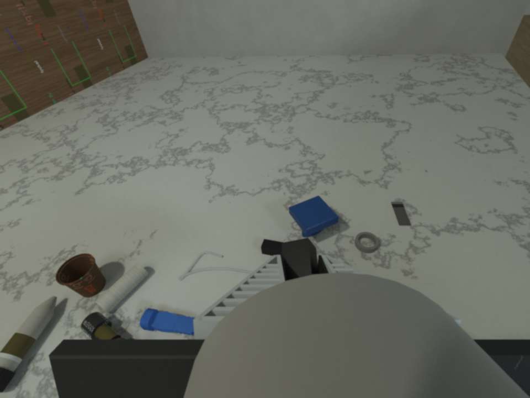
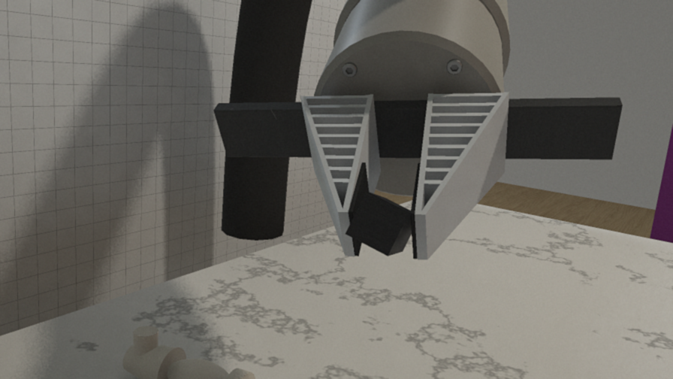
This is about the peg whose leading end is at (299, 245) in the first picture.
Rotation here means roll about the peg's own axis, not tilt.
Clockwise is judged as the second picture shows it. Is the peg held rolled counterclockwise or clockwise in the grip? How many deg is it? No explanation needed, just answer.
24.9° clockwise
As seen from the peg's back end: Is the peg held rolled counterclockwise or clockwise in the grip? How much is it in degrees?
24.9° counterclockwise
